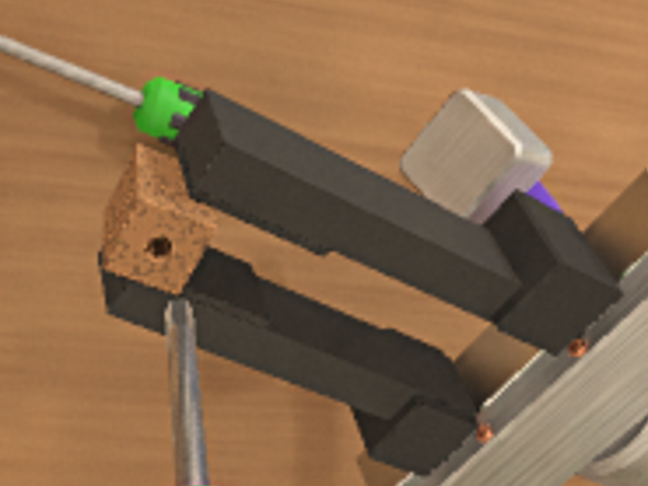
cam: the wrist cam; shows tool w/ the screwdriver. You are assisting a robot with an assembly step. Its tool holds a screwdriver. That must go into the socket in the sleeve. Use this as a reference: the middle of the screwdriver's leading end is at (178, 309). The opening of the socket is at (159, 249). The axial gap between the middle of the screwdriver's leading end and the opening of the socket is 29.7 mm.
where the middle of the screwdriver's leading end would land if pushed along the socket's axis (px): (172, 226)
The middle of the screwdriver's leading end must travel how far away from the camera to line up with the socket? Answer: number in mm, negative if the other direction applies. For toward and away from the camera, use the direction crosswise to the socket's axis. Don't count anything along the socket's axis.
+5.5
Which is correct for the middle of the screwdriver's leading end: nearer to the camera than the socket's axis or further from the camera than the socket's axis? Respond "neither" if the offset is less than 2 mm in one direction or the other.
nearer
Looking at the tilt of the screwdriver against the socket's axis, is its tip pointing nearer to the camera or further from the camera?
further
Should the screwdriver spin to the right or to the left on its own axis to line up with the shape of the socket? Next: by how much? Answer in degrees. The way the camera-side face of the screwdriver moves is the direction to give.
Can't tell exactly from this view: probably between 34 degrees left and 5 degrees right. A closer look or another angle would help.
